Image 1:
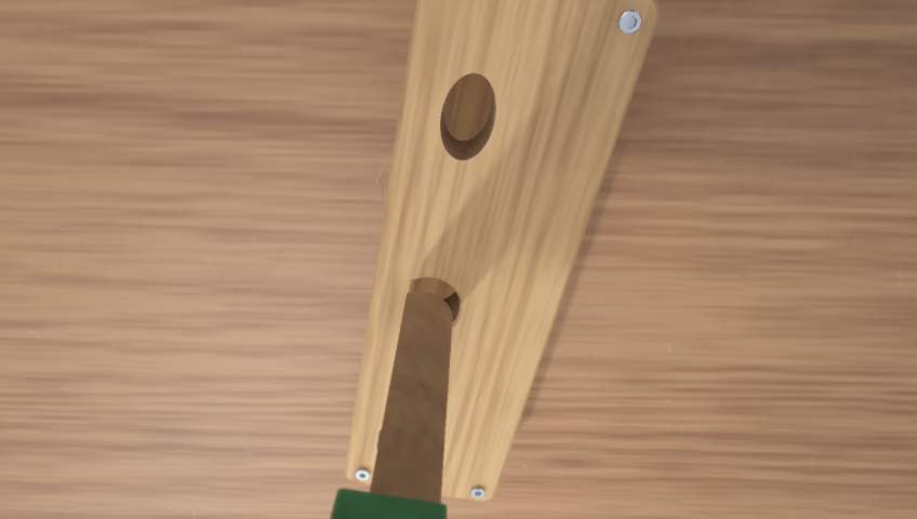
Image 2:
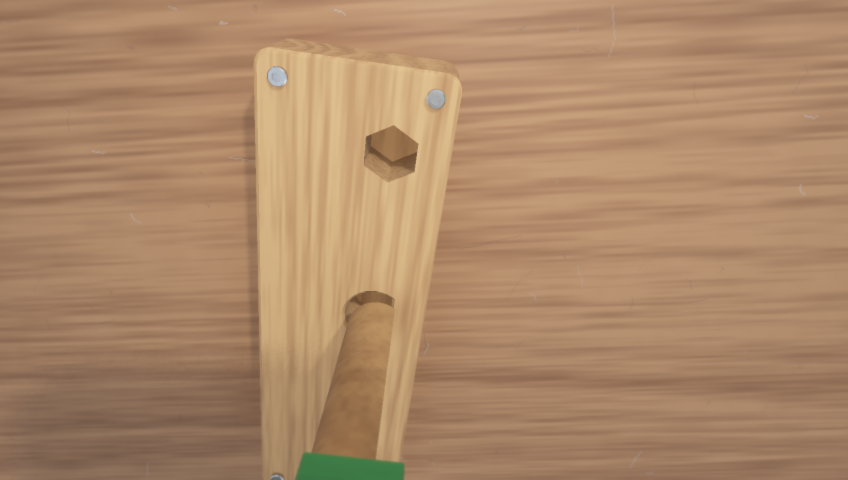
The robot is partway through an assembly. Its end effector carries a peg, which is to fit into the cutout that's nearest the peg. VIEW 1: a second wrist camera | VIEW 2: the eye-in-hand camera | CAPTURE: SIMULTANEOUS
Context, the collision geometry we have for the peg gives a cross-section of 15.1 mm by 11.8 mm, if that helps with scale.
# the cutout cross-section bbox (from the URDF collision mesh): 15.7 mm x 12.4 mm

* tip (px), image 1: [420, 316]
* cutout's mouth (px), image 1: [428, 306]
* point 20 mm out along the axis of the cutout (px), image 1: [421, 357]
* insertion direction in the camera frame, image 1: [0.02, -0.47, 0.88]
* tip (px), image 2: [376, 326]
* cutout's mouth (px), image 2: [372, 317]
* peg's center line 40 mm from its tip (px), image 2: [355, 439]
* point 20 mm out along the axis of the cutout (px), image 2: [363, 367]
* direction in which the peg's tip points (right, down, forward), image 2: [0.01, -0.39, 0.92]
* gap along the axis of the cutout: 4.4 mm
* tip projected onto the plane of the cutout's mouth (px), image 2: [377, 316]
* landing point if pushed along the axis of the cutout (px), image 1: [422, 306]

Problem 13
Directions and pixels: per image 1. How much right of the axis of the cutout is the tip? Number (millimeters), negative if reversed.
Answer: -1.4

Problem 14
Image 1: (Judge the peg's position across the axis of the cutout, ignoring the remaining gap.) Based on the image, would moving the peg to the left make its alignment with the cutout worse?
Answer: Yes

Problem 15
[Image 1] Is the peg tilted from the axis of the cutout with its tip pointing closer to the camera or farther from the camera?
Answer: closer

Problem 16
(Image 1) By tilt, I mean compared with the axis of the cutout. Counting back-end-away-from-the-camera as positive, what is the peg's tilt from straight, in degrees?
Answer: 5 degrees

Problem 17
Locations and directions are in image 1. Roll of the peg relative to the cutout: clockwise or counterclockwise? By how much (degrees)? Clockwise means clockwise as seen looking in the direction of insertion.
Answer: 0 degrees

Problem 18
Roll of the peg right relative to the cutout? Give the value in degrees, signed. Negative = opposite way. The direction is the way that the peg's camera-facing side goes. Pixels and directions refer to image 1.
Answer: 0

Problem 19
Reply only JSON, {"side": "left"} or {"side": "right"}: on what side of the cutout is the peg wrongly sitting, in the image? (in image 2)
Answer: {"side": "right"}

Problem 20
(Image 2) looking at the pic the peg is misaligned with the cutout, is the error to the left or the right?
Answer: to the right
